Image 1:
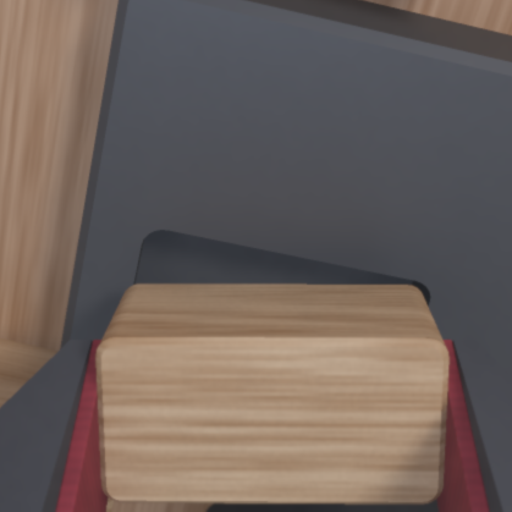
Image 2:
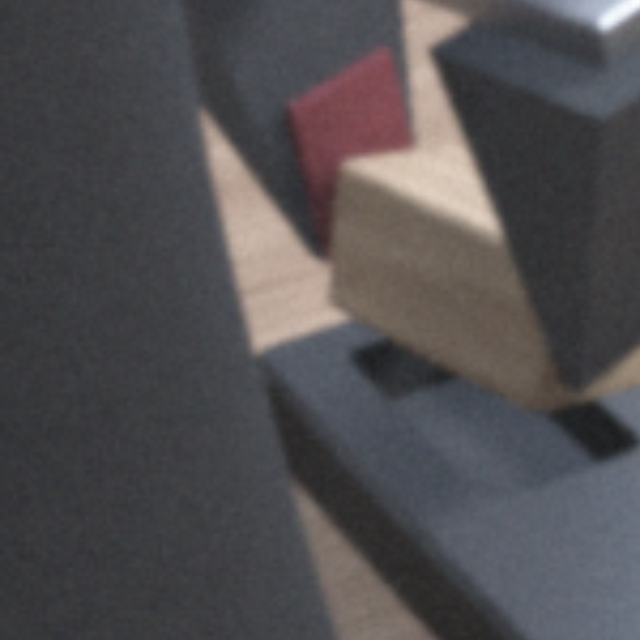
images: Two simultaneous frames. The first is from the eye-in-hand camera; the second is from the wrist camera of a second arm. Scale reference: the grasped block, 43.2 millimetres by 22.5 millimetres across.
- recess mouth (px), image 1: [274, 319]
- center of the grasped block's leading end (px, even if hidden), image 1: [273, 355]
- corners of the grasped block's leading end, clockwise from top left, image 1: [128, 287], [418, 288], [413, 421], [133, 420]
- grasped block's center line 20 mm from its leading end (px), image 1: [272, 423]
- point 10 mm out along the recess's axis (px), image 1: [274, 361]
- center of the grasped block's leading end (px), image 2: [484, 343]
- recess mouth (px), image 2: [489, 397]
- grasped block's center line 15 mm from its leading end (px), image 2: [497, 238]
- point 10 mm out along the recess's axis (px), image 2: [485, 334]
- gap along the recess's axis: 8.5 mm
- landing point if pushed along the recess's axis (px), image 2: [487, 396]
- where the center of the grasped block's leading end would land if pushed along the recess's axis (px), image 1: [273, 320]

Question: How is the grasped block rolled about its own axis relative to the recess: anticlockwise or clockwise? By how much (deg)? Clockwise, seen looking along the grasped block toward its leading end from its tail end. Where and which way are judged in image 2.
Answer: anticlockwise, 13 degrees

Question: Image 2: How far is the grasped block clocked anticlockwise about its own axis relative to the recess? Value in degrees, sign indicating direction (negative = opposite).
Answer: +13

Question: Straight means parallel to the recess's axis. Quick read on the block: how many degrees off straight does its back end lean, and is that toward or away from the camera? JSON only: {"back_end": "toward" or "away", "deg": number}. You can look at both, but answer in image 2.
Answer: {"back_end": "away", "deg": 10}

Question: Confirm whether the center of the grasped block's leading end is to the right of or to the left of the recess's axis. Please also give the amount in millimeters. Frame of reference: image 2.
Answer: left, 0.2 mm

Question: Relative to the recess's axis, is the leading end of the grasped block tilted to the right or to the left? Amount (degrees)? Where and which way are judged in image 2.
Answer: left, 10 degrees
